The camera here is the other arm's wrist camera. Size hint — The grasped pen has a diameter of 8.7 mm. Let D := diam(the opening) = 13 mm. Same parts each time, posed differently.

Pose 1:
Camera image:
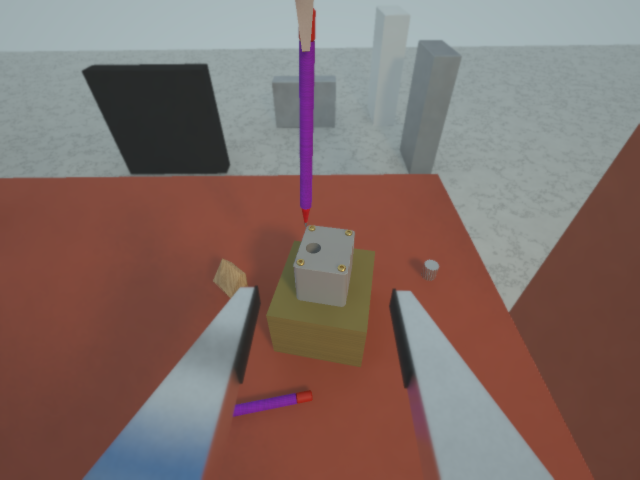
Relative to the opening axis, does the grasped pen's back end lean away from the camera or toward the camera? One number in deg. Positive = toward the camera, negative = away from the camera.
-0.9

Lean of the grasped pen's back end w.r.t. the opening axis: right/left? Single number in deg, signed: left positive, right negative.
-2.6

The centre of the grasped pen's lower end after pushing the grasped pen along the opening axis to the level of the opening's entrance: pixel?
(306,248)

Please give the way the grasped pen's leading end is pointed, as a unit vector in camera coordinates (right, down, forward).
[-0.04, 0.74, 0.67]

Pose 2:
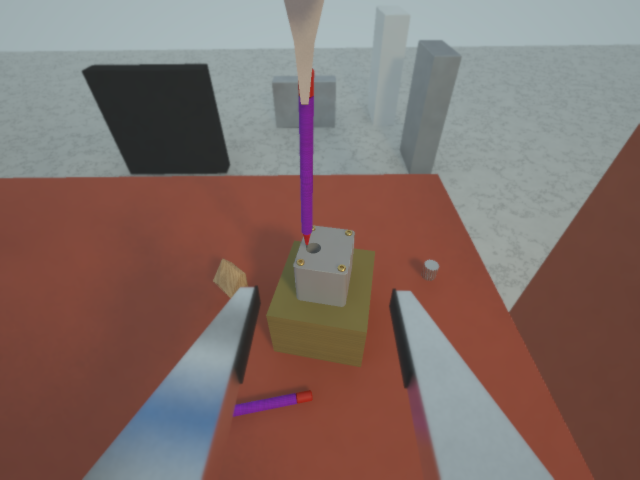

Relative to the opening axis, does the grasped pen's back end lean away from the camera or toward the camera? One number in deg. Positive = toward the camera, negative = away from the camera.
4.2

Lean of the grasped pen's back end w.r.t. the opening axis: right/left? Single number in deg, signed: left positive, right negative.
-1.9

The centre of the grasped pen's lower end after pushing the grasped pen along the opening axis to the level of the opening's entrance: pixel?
(306,248)

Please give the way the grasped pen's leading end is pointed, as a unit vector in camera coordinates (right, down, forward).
[-0.03, 0.68, 0.73]

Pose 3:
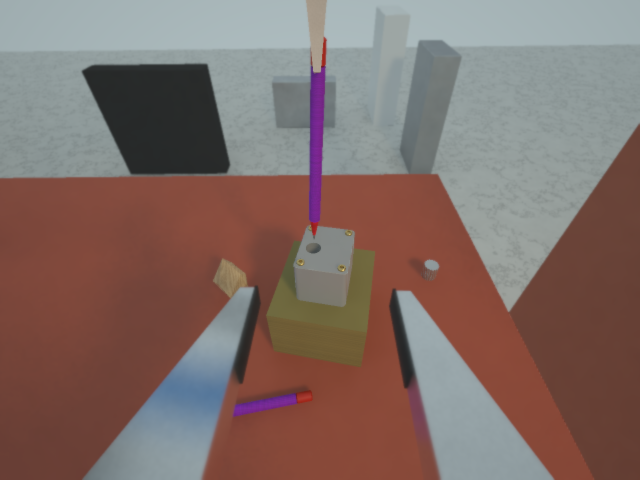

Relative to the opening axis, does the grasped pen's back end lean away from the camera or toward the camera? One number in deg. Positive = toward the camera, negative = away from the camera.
-3.1

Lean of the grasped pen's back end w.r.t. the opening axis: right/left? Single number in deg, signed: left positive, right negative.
-2.4

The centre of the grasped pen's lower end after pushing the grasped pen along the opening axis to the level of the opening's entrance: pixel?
(314,248)

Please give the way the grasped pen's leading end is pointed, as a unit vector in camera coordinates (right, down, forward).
[-0.03, 0.77, 0.64]

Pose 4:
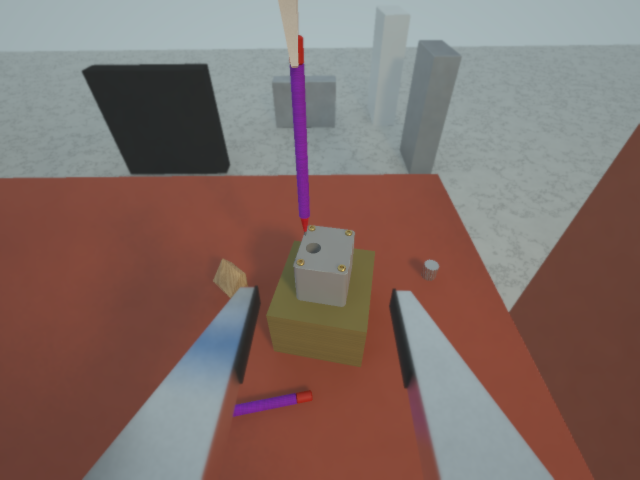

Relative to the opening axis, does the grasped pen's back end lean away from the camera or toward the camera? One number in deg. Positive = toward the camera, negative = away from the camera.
-4.1

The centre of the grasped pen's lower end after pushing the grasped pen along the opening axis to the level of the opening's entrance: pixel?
(306,244)

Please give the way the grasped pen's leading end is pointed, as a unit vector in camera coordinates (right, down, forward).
[0.01, 0.78, 0.63]

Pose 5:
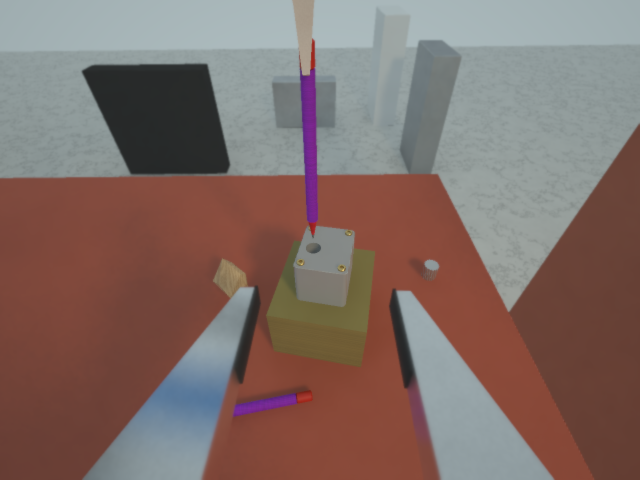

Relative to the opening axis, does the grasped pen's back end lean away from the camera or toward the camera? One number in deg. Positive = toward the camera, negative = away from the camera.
0.0

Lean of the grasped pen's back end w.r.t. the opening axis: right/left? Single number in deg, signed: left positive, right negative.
0.0

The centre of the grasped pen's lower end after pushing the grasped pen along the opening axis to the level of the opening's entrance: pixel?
(313,248)

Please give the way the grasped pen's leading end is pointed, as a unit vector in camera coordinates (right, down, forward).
[0.01, 0.73, 0.68]

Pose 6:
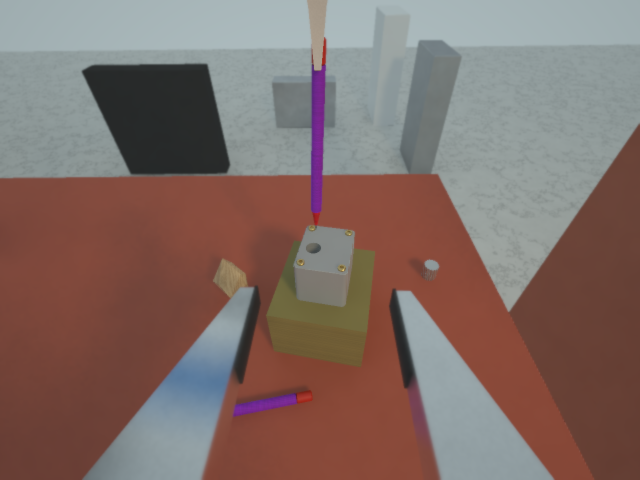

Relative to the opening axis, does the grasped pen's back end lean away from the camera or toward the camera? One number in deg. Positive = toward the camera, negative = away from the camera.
-2.2

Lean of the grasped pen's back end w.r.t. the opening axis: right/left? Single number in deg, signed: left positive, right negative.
-1.8

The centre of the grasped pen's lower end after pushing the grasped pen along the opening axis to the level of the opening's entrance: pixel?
(316,236)

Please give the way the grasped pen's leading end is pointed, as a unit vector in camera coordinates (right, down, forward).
[-0.02, 0.76, 0.65]

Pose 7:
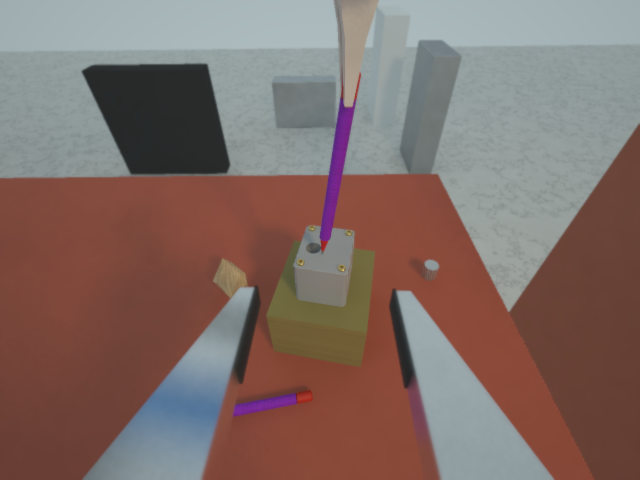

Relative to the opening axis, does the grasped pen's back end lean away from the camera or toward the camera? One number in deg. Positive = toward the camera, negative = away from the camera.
3.8

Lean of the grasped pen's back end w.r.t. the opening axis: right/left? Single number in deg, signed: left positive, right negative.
-6.4

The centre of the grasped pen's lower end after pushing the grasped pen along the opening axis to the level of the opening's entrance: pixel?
(322,255)

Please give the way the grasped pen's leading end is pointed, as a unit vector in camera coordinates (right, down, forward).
[-0.10, 0.68, 0.73]

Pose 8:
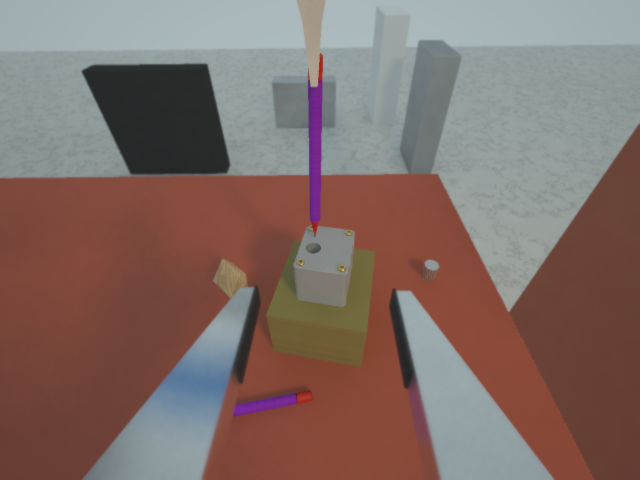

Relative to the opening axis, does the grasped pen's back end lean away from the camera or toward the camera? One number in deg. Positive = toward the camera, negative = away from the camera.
0.7

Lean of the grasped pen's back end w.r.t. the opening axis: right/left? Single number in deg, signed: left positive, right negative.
-1.2

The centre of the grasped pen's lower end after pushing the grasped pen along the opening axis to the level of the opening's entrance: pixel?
(315,238)

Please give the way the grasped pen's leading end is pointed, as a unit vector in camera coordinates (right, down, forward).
[-0.01, 0.72, 0.69]
